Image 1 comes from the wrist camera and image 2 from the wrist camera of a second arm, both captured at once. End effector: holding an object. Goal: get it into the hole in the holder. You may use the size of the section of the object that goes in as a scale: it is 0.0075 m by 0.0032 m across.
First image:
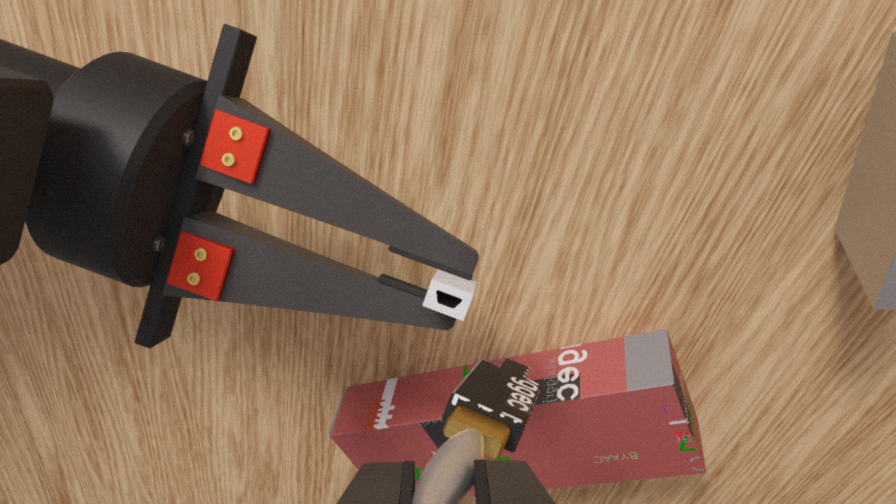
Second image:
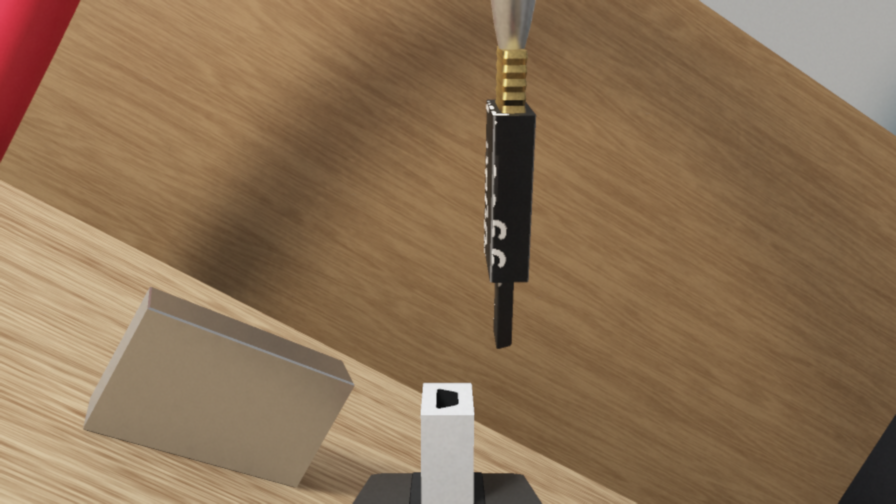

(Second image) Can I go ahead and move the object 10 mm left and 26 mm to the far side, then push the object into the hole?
No. That move goes the wrong way. Swing the object's rear end 10 deg to the far side, pivoting on its tip. Move the object 10 mm left and 26 mm to the near side. Then guide it straight in.
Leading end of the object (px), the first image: [516, 367]
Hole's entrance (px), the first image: [447, 300]
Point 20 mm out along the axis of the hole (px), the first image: [440, 318]
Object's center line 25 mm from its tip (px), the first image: [500, 393]
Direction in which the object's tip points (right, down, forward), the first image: [0.26, -0.09, 0.96]
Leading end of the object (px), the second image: [502, 340]
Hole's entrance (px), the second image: [447, 398]
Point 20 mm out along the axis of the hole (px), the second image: [447, 279]
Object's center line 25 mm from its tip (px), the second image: [506, 222]
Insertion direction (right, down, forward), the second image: [0.00, 0.98, 0.20]
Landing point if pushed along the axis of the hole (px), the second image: [502, 346]
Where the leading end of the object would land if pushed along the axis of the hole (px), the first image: [516, 366]
